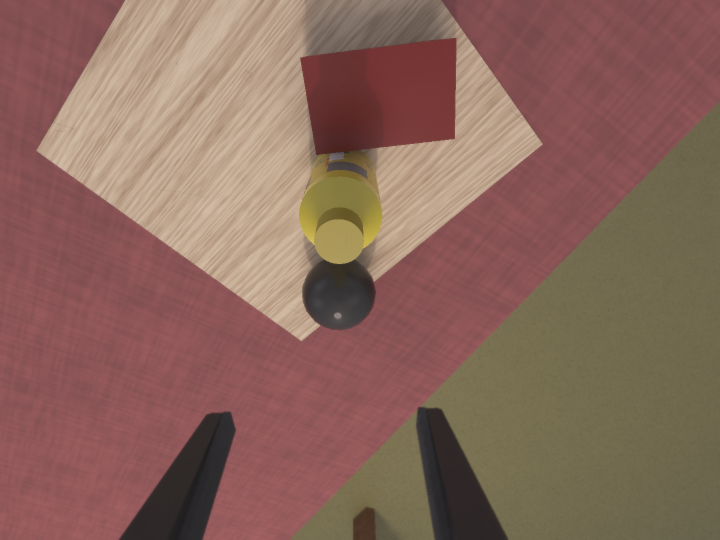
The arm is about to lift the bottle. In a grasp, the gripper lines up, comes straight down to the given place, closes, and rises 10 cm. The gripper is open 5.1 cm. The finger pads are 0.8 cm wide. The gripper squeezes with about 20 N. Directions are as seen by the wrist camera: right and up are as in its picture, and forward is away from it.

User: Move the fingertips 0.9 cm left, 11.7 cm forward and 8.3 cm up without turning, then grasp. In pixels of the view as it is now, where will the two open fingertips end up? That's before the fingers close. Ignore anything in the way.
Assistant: (285, 200) and (372, 198)

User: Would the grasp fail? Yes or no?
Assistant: Yes

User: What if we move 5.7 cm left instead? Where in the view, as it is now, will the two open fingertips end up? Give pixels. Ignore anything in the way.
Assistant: (28, 419) and (211, 415)

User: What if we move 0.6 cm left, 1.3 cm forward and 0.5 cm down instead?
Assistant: (229, 418) and (391, 414)
